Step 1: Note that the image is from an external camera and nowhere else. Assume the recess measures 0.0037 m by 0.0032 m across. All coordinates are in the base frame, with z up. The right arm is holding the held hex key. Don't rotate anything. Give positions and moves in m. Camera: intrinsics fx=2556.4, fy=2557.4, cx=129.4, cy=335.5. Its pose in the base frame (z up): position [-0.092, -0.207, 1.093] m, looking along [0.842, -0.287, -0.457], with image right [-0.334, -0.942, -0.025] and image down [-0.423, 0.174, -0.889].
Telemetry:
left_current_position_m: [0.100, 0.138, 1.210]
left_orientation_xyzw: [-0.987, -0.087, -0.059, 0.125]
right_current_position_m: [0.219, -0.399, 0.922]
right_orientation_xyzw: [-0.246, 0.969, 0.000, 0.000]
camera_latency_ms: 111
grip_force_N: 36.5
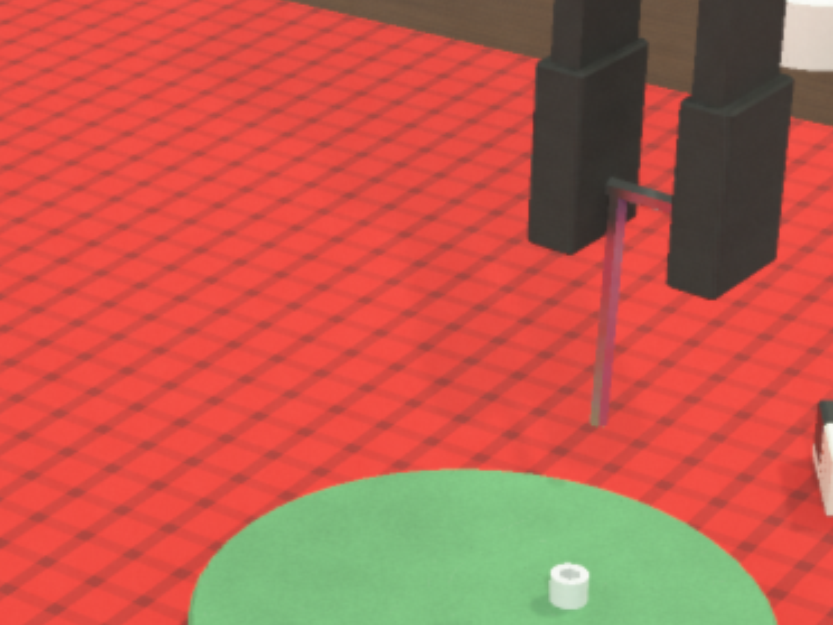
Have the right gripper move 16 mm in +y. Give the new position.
[0.219, -0.383, 0.922]

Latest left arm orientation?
[-0.987, -0.087, -0.059, 0.125]
